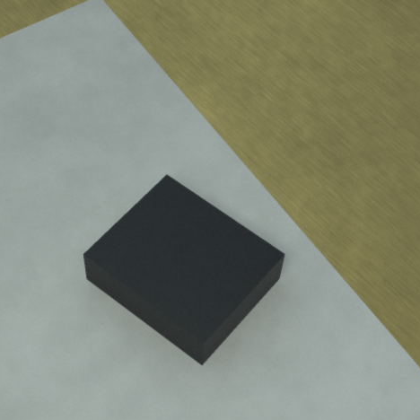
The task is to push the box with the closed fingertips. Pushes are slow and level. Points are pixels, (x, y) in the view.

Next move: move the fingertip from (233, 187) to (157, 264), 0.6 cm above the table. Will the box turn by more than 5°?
Yes
